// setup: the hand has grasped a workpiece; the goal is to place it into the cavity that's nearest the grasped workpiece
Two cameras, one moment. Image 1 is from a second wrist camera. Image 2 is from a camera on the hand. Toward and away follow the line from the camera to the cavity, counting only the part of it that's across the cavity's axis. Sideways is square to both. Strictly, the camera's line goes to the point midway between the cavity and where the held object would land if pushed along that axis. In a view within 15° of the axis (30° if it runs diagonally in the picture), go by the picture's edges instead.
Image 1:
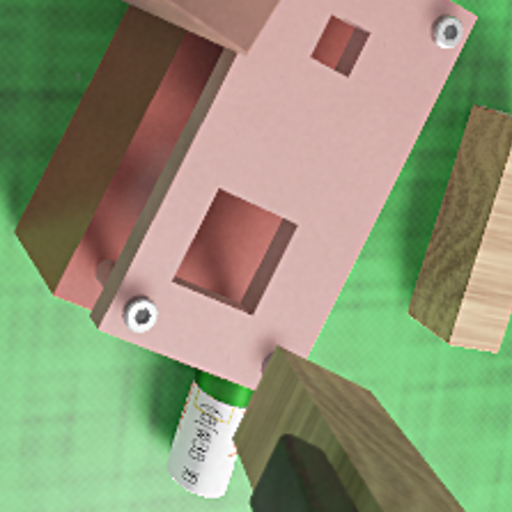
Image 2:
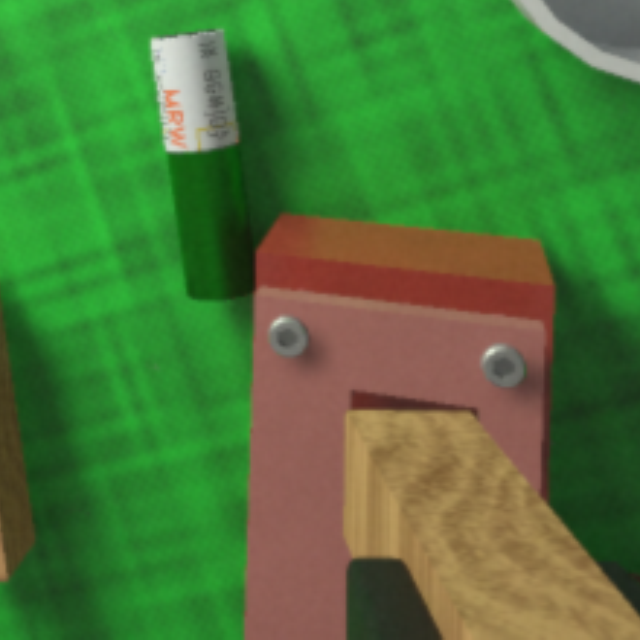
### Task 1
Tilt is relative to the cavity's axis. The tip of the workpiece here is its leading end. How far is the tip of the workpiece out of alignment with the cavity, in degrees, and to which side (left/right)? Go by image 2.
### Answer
17.7 degrees, left

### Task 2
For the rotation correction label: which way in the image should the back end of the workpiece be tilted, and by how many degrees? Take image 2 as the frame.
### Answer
Left, 17.7°

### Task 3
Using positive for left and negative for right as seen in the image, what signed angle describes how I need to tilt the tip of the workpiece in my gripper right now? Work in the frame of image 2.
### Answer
-17.7°

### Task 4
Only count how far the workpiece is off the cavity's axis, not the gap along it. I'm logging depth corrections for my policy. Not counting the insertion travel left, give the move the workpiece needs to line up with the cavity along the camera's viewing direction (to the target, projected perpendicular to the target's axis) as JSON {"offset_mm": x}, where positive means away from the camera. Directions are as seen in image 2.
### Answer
{"offset_mm": 11.8}
